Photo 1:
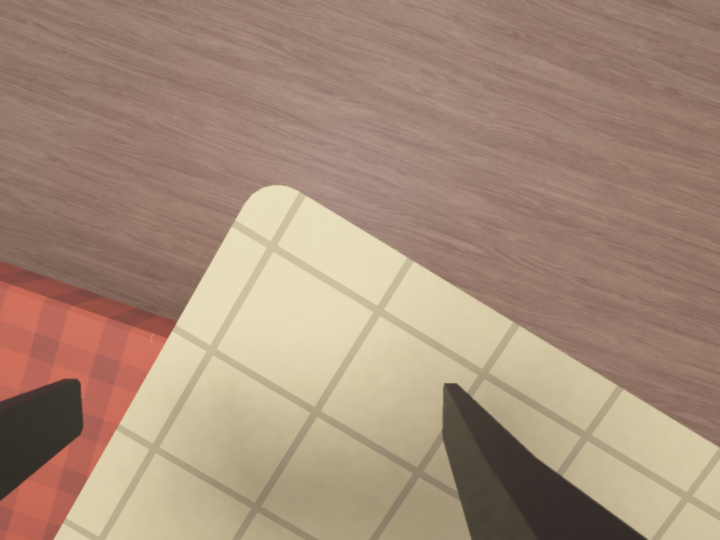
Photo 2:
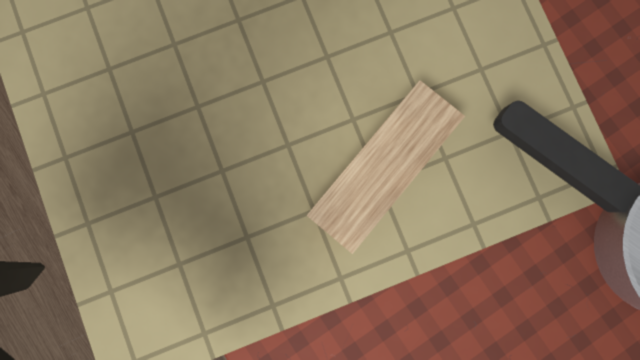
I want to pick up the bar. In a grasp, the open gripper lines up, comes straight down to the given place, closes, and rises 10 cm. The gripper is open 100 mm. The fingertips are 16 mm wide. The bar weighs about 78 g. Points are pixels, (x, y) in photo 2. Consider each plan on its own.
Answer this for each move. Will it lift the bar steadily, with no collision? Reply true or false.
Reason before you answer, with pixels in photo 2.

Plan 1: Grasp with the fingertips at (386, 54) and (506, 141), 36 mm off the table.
Way in: clear.
Between the pads: nothing. They close 10 mm short of it.
Answer: false

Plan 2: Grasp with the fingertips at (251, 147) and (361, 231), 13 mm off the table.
Way in: a finger hits the bar at (371, 227).
Answer: false

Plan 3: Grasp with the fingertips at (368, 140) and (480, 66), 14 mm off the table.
Way in: a finger hits the bar at (372, 147).
Answer: false

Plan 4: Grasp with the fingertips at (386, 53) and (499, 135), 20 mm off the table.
Way in: a finger hits the pan at (517, 125).
Answer: false
